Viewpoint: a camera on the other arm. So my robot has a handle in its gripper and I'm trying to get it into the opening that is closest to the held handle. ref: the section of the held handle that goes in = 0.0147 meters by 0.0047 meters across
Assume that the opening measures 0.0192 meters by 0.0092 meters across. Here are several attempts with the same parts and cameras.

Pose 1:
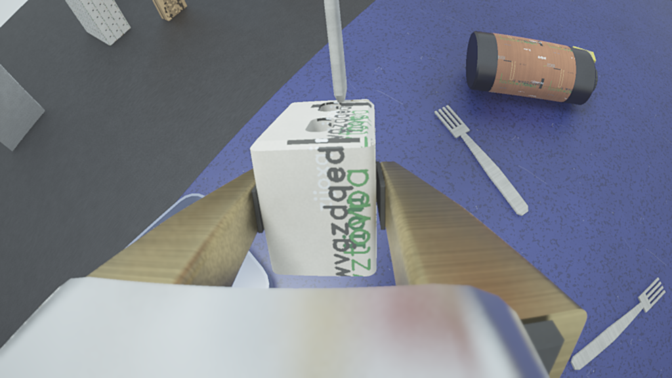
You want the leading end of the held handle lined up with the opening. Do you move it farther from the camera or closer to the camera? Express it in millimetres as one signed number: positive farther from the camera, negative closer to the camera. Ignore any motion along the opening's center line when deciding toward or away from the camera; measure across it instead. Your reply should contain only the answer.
-4.6

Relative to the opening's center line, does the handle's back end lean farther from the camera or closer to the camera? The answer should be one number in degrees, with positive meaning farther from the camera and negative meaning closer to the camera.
-6

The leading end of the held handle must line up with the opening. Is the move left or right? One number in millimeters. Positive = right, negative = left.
-5.2
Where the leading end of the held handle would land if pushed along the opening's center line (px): (341, 103)

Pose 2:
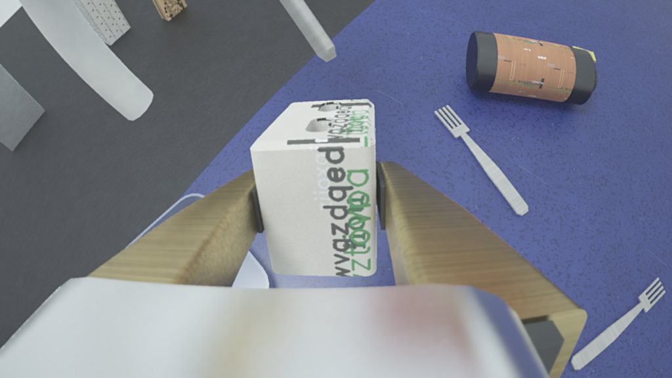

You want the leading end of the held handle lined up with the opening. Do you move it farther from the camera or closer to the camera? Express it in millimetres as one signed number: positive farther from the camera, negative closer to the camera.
2.6

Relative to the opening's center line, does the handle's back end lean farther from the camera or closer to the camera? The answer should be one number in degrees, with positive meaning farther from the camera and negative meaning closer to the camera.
3

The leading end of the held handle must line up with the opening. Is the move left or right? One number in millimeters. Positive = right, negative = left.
-2.0
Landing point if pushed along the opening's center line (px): (334, 107)

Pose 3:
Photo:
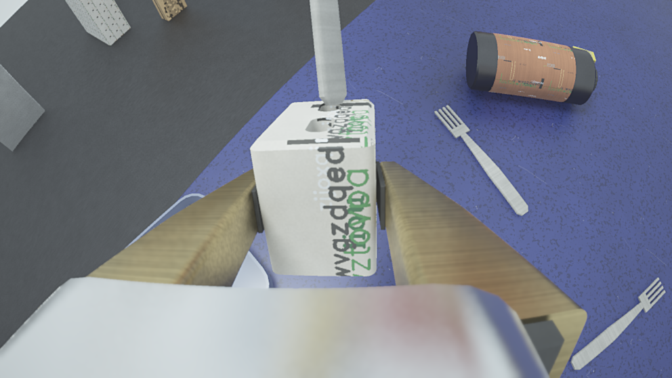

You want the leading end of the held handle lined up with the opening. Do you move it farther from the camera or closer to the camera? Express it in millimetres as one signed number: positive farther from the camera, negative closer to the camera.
0.2

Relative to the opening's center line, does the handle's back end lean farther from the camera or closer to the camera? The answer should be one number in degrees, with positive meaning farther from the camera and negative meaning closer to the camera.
9

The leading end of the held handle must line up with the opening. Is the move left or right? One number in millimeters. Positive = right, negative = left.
-1.9
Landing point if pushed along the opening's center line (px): (334, 106)

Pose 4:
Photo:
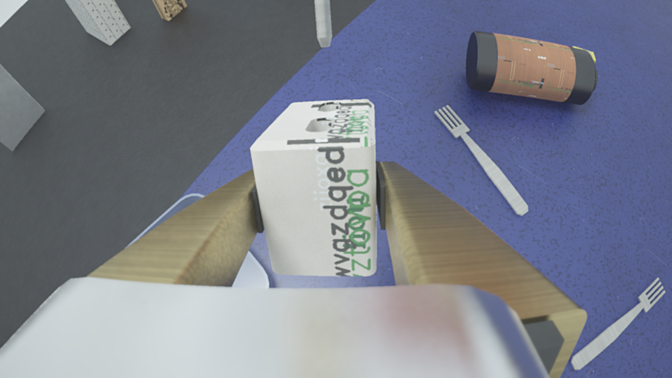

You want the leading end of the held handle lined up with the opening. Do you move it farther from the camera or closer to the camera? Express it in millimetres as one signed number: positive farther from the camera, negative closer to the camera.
0.0

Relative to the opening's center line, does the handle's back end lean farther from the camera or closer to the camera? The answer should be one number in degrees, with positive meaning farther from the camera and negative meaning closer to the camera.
0

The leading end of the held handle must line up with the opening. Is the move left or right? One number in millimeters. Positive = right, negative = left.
0.0
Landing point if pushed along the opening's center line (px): (329, 106)

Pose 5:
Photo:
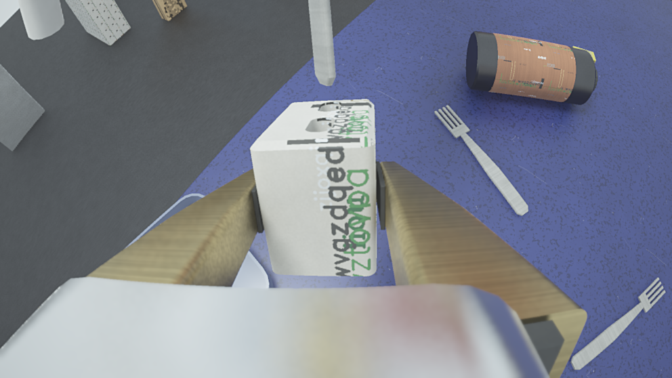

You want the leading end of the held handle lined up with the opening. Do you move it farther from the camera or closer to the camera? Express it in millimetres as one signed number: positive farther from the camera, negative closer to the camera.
-6.7

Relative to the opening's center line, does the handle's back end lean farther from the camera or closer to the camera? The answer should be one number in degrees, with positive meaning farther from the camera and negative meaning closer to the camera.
-4

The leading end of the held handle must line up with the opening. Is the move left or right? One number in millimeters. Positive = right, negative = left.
1.0
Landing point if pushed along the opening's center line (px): (327, 103)

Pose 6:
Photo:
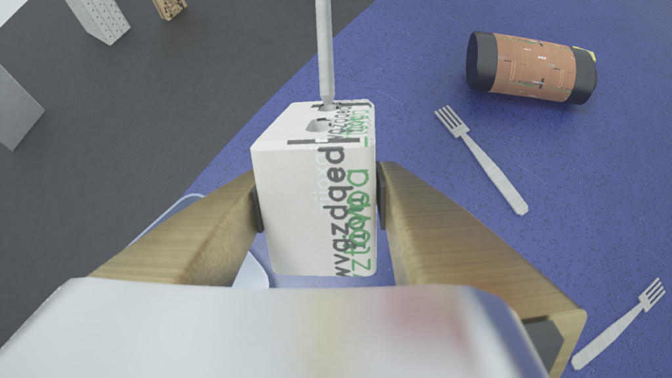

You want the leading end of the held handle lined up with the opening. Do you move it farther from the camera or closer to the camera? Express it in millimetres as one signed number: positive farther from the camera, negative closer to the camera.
4.1

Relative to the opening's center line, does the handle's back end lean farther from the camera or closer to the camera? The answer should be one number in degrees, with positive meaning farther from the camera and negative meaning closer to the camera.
8

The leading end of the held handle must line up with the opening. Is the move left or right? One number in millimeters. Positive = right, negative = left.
0.6
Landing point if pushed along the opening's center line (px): (328, 108)

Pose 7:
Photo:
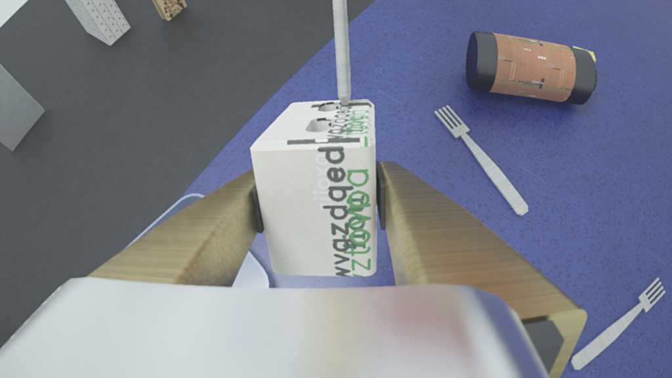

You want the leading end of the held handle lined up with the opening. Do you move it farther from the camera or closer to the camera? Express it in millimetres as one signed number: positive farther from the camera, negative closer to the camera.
0.8

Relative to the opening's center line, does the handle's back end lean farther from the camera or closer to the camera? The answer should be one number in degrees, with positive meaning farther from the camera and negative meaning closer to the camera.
2

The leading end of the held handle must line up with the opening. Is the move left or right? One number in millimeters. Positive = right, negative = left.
-6.6
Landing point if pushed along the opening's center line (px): (345, 105)

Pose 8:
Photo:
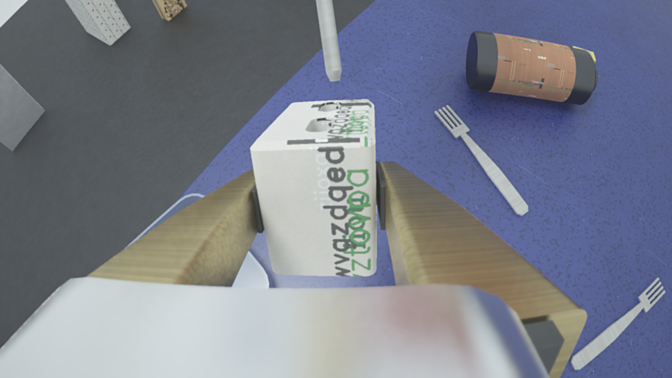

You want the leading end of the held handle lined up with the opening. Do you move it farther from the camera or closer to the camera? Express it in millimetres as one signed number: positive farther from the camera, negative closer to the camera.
3.4

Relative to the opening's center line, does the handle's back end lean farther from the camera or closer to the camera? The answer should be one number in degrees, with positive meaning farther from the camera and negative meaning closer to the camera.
8

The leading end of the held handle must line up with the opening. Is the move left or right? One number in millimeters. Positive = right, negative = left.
-2.8
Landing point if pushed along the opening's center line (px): (336, 107)
